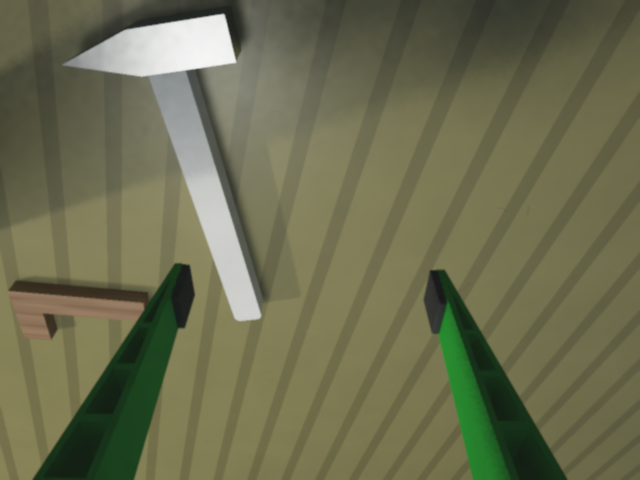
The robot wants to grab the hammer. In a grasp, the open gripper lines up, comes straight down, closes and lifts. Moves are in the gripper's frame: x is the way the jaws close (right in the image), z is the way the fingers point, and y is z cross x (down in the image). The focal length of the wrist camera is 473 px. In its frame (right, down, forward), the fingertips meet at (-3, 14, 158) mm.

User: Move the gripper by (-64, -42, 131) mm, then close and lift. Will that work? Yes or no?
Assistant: No

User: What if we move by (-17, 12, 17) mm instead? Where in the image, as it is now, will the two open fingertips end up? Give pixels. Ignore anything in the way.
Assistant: (161, 273) and (368, 278)

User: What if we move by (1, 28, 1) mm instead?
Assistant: (206, 334) and (416, 339)

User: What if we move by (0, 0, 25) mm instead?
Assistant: (207, 235) and (414, 240)

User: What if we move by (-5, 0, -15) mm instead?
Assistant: (165, 312) and (418, 317)

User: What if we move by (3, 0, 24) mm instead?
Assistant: (214, 237) and (422, 242)

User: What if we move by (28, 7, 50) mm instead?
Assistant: (286, 215) and (468, 220)

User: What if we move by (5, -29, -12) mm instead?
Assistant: (186, 229) and (467, 236)
